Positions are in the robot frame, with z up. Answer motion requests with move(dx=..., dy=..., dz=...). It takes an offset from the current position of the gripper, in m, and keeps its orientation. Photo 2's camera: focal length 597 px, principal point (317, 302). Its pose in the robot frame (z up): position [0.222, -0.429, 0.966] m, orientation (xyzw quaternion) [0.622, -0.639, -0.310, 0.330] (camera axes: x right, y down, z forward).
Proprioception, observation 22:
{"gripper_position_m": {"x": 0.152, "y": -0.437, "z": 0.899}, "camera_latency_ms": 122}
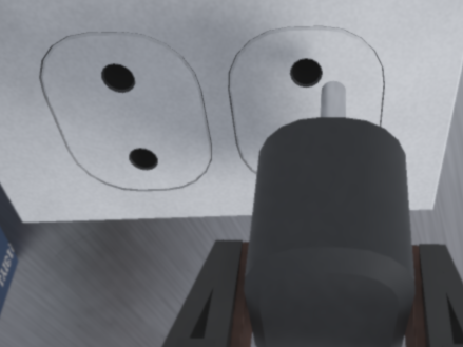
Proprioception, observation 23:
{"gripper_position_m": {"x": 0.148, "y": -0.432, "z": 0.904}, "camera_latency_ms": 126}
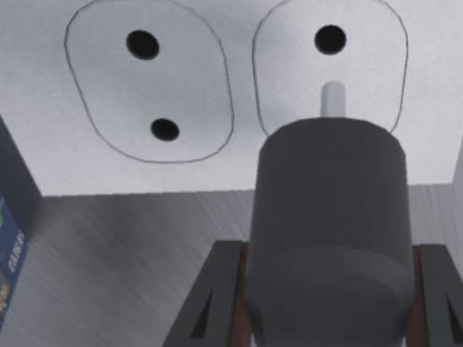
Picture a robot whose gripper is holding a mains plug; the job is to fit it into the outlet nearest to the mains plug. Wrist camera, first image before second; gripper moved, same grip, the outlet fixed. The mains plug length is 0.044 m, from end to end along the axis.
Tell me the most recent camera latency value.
126 ms
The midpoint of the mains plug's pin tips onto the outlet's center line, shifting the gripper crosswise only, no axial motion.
move(dx=0.002, dy=0.000, dz=0.000)
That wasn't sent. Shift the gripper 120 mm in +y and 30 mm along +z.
move(dx=0.000, dy=0.120, dz=0.030)
